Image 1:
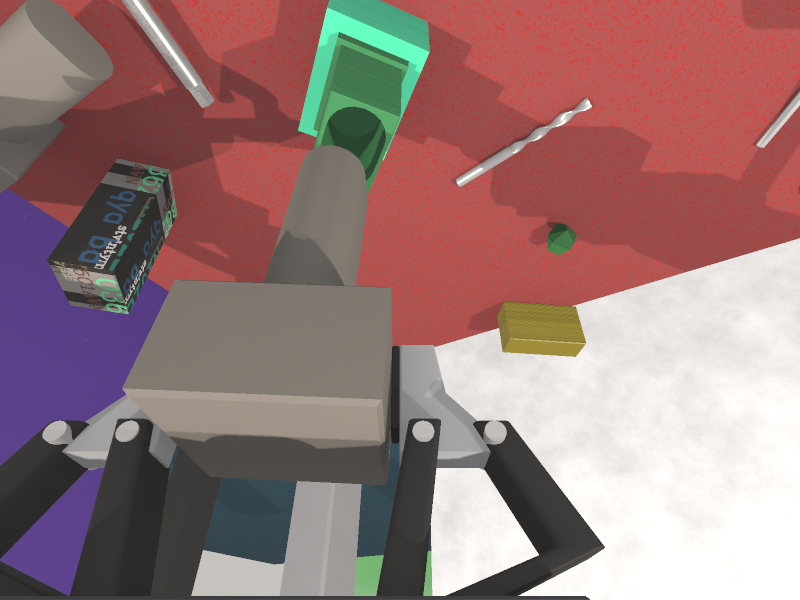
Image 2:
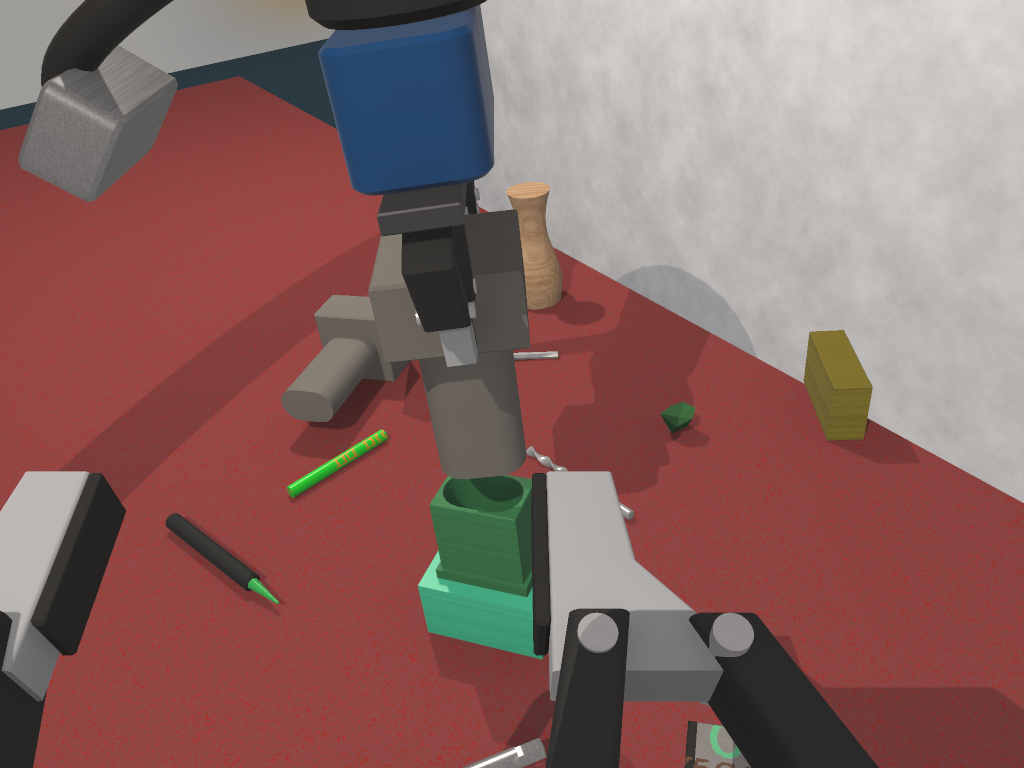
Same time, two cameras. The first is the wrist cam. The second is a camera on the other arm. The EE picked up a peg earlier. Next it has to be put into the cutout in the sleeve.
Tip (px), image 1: x=335, y=188
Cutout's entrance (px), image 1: x=350, y=149
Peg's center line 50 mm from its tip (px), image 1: x=310, y=301
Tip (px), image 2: x=483, y=458
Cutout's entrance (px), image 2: x=483, y=491
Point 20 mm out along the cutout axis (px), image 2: x=477, y=452
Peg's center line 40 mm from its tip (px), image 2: x=469, y=374
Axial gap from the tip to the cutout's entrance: 19.8 mm
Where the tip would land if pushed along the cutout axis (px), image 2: x=489, y=497
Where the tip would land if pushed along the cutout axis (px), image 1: x=341, y=155

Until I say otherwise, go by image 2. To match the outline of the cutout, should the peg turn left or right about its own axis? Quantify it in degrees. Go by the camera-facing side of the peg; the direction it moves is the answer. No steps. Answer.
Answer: Left, 22°

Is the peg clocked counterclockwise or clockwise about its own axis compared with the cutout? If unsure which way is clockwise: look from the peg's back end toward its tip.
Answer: Counterclockwise

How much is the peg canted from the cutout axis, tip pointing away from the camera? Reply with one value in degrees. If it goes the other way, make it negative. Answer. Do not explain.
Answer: 2

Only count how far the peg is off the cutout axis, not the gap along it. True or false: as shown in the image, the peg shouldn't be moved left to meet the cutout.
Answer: False

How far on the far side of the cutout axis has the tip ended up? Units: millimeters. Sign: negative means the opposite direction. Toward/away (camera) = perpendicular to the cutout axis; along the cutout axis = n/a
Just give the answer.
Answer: -4.1

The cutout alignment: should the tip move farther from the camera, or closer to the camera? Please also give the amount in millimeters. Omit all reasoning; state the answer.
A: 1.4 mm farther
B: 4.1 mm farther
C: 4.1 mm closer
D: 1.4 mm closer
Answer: B

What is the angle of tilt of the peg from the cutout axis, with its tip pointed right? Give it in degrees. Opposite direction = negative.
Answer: 1

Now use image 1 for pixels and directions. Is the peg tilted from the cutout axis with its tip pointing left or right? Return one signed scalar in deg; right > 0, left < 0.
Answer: 2

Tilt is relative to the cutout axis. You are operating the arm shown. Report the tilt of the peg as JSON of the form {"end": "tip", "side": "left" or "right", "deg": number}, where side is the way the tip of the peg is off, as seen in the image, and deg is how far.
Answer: {"end": "tip", "side": "right", "deg": 2}

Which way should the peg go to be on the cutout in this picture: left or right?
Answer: right
